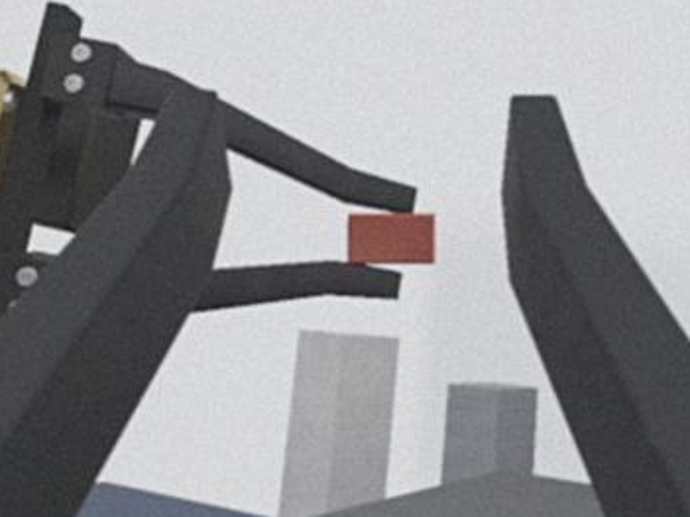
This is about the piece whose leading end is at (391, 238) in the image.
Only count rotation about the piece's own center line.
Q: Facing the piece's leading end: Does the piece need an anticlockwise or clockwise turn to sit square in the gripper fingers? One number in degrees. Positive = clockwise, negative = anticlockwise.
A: 10
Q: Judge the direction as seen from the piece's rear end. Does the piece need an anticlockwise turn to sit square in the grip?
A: yes
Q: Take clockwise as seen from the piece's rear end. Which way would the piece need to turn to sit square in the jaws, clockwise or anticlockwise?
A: anticlockwise
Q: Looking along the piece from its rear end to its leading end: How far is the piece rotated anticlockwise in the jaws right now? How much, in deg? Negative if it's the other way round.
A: -10
